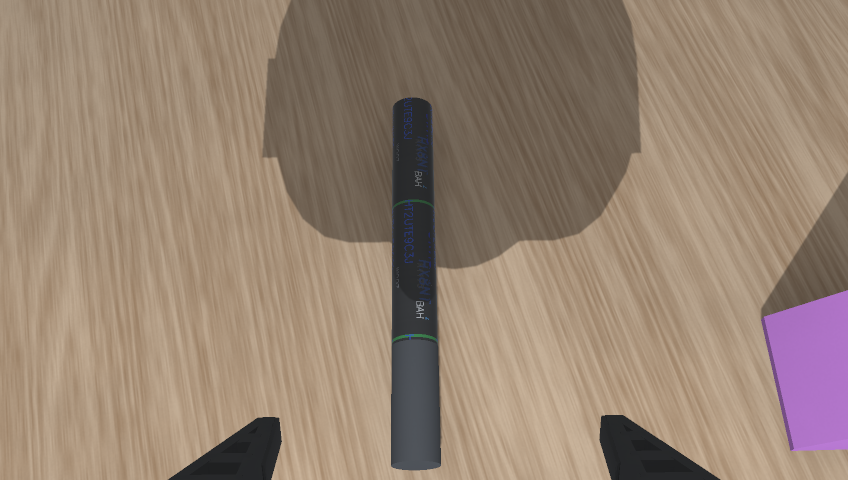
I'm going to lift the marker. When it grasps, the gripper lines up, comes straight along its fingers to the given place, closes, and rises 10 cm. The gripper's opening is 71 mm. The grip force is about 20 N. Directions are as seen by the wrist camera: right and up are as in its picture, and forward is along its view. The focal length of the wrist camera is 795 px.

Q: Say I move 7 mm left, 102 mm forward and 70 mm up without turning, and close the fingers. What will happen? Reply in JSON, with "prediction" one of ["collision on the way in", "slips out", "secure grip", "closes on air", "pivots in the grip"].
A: {"prediction": "closes on air"}
